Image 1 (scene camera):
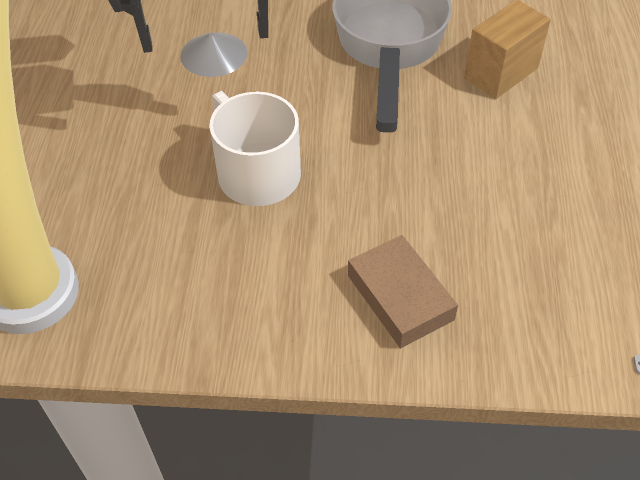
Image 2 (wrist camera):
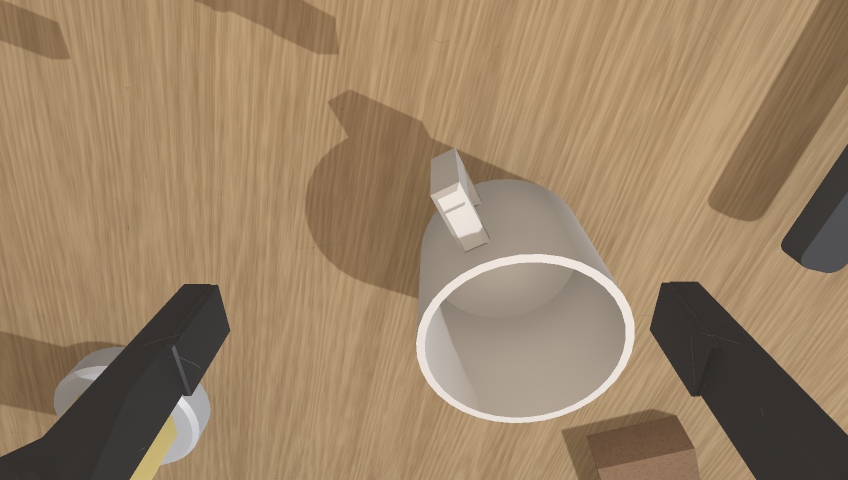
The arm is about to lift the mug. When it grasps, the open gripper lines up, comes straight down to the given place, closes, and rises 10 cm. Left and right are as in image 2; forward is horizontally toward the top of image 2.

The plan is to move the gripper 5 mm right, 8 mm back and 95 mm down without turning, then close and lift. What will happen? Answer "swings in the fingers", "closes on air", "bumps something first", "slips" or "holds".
holds

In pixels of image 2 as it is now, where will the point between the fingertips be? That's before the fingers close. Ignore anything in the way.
[448, 188]

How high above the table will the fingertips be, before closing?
38 mm
